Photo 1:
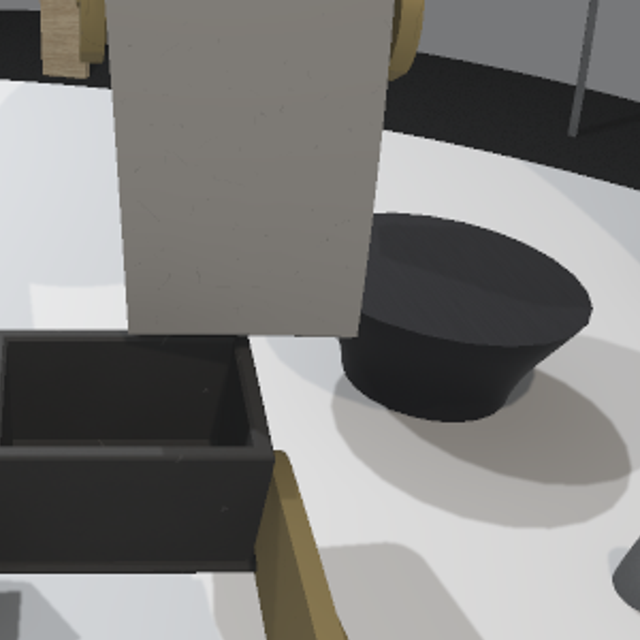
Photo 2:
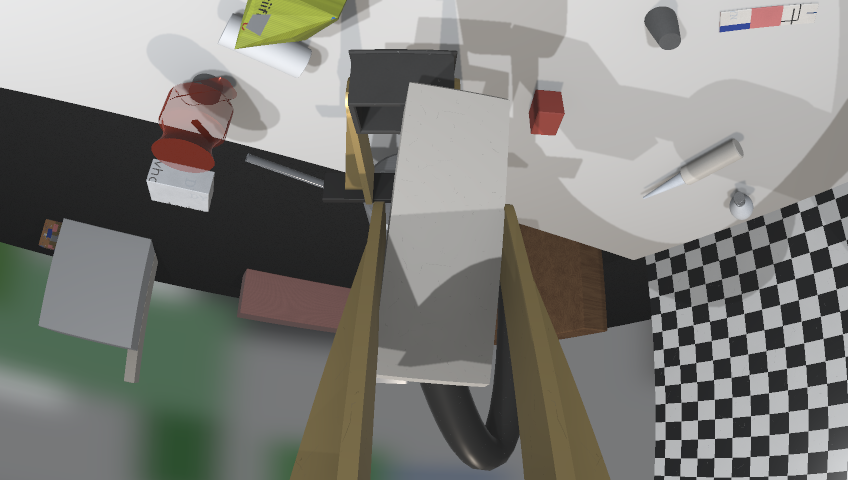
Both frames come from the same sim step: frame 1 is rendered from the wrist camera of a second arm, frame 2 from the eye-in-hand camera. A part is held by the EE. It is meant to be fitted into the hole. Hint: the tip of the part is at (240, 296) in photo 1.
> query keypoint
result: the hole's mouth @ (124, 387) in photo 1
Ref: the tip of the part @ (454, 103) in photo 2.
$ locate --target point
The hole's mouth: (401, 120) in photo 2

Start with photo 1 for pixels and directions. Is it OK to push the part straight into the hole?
No. Tilt the part's tail end 6 deg to the right, pivoting on its tip. Turn it 6 deg anticlockwise, as seen from its tail end. Shift the part 17.2 mm to the left and 24.1 mm toward the viewer. Then push it straight in.
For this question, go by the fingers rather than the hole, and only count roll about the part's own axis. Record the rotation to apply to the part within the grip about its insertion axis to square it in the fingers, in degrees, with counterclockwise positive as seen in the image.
+6°
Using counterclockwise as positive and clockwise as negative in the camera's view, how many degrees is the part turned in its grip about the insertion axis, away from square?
-6°
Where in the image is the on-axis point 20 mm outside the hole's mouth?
(130, 282)
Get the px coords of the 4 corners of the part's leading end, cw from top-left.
(142, 261), (333, 264), (348, 337), (136, 334)
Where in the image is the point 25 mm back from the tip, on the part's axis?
(244, 168)
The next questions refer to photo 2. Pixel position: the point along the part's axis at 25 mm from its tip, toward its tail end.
(448, 162)
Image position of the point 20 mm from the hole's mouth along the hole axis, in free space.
(400, 163)
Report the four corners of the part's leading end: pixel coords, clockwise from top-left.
(412, 81), (506, 98), (490, 123), (407, 109)
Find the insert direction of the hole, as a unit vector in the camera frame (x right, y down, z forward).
[0.01, -0.98, 0.18]
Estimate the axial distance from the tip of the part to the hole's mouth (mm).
2.5
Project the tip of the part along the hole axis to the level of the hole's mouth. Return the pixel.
(454, 98)
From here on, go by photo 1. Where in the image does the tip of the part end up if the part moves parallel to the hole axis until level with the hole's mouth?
(238, 308)
